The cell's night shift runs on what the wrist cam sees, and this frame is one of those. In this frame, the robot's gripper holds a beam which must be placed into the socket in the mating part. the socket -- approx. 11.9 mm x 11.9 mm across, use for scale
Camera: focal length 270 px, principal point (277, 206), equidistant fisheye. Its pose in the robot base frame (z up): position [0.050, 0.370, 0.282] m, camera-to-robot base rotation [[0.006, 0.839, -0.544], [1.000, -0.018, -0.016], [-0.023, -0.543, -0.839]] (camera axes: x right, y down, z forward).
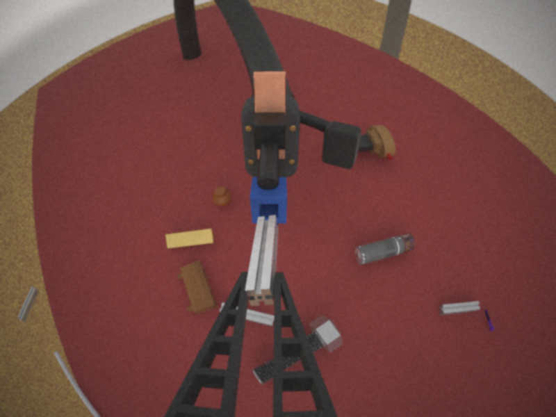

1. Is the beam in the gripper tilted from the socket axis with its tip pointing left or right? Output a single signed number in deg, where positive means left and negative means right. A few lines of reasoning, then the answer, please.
Tip at (268, 223)
50 mm back along its center line: (260, 288)
If it were straight, that would be at (265, 302)
The difference has a component of 5.3 px left
At about 2.29 px/mm, that's 5.3 / 2.29 = 2.3 mm
Its tail end leans asin(2.3 / 50) = 3° that way, so its tip points right
So: -3

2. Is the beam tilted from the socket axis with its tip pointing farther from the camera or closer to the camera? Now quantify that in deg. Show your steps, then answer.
Tip at (268, 223)
50 mm back along its center line: (260, 288)
If it were straight, that would be at (265, 302)
The difference has a component of 11.1 px closer to the camera
At about 1.1 px/mm, that's 11.1 / 1.1 = 10.1 mm
Its tail end leans asin(10.1 / 50) = 12° that way, so its tip points farther from the camera
So: farther, 12°

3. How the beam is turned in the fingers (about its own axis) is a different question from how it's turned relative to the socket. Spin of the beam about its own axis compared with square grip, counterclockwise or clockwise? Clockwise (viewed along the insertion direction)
counterclockwise

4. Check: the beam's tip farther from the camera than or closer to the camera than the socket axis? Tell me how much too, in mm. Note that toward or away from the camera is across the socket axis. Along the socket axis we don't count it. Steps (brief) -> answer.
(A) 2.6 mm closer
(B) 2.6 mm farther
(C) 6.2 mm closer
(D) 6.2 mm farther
Tip at (268, 223), socket at (268, 211)
Gap along the axis ≈ 16.9 mm
Pushed straight in, it lands at (269, 203)
Its miss has a component of 7.4 px closer to the camera
Scale that way ≈ 1.19 px/mm
Offset = 7.4 / 1.19 = 6.2 mm
So: C

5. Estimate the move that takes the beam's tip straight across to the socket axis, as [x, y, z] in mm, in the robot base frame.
[1.6, -0.4, -6.0]

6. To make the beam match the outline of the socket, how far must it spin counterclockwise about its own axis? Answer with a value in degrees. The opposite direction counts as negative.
-10

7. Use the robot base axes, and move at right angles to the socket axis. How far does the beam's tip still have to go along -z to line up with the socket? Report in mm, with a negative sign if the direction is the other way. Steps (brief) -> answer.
Move right ≈ 0.0 mm, along [0.02, 1.00, -0.07]
Move farther from the camera ≈ 6.2 mm, along [0.26, -0.07, -0.96]
z: 0.0 × -0.07 + 6.2 × -0.96 = -6.0 mm
So: 6.0

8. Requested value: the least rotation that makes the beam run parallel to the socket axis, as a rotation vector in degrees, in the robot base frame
[0, 12, 2]
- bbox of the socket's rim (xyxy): [259, 204, 278, 217]
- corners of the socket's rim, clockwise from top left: (259, 204), (278, 204), (278, 217), (259, 217)
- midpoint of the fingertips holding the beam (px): (262, 276)
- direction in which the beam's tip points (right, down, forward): [0.04, -0.50, 0.86]
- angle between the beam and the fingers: 8°
